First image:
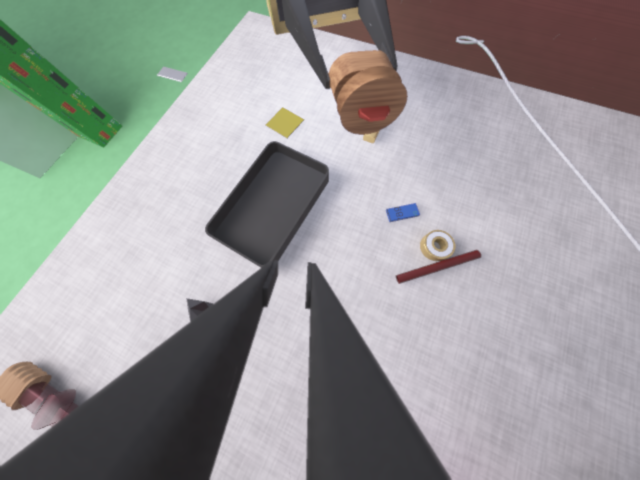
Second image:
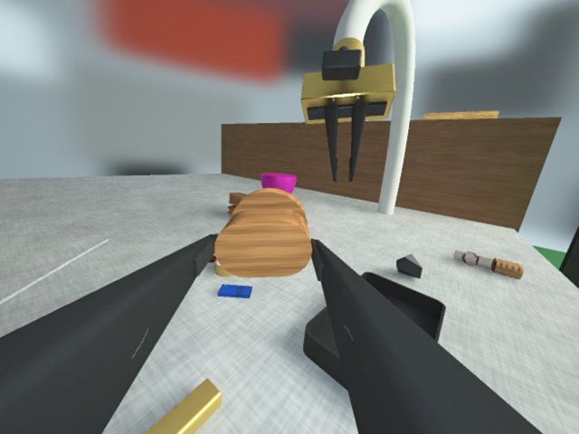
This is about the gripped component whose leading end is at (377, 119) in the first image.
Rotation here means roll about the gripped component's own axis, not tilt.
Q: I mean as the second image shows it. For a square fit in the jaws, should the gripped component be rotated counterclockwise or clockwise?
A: clockwise
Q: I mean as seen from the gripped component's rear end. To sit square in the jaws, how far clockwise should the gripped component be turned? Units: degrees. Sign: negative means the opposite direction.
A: +5.8
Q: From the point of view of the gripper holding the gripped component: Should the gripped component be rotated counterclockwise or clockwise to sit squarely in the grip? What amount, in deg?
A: clockwise, 5.8°
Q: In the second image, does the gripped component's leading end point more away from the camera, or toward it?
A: away
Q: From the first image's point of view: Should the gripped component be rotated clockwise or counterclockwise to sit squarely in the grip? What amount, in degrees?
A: counterclockwise, 5.8°
